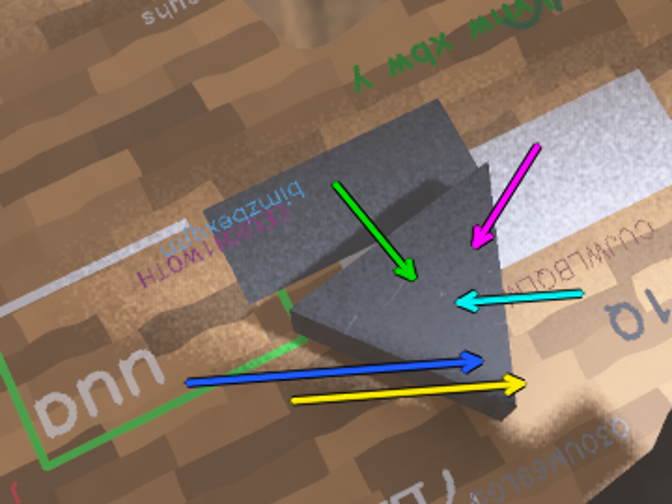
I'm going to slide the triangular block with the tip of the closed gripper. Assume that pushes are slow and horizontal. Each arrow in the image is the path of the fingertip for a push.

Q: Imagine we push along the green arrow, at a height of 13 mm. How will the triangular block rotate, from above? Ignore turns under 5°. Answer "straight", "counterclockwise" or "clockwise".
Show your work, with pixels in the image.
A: The push goes from (335, 184) to (412, 277).
In the image, it goes mostly down.
The center of mass is at (427, 302).
The push's line passes through the center of mass.
Pushing down, through the center of mass, slides it with almost no turn.
Answer: straight
